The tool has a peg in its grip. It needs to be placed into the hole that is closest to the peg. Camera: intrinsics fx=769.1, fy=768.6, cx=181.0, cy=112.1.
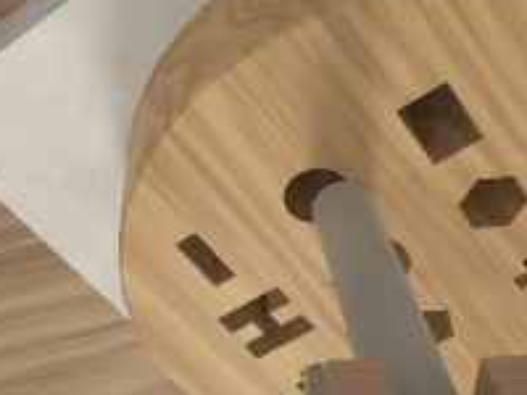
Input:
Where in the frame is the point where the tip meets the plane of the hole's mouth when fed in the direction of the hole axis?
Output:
(341, 206)
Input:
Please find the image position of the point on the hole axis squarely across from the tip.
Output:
(317, 198)
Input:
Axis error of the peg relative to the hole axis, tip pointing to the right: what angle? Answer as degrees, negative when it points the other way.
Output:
-1
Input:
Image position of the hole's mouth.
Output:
(316, 196)
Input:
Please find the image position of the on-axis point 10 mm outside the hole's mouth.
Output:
(324, 224)
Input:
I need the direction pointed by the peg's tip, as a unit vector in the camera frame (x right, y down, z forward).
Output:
[-0.01, -0.42, 0.91]
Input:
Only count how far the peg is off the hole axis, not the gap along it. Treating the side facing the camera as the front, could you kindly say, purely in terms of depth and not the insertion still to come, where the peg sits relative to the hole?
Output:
Behind it
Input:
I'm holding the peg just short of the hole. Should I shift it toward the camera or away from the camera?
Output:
I should shift it toward the camera.
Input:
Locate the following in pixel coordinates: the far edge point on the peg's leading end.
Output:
(349, 232)
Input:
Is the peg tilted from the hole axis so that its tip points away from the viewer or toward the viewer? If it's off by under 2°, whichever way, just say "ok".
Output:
away
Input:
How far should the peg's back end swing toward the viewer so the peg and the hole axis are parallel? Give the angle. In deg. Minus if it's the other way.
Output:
-5
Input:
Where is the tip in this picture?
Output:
(342, 208)
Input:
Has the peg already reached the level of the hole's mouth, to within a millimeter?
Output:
yes
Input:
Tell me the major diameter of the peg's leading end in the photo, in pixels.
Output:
62 px
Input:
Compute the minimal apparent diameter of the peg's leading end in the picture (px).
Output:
51 px
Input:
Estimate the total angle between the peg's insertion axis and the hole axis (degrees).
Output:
5°
